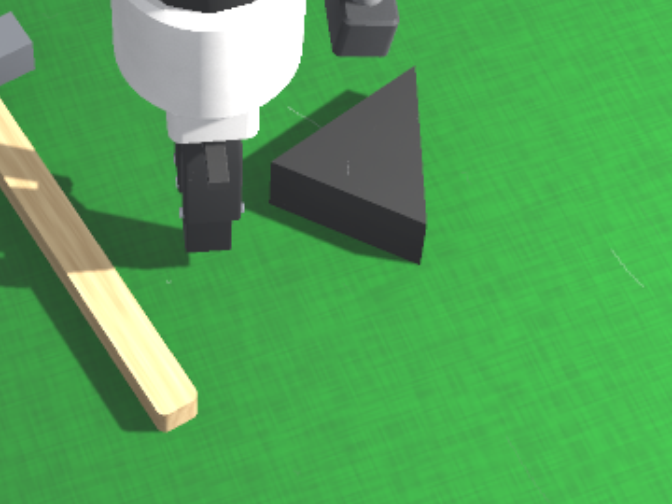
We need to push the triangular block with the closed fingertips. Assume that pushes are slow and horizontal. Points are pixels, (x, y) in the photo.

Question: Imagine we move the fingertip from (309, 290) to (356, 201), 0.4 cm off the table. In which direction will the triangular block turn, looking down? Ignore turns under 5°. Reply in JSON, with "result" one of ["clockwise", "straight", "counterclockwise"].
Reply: {"result": "straight"}
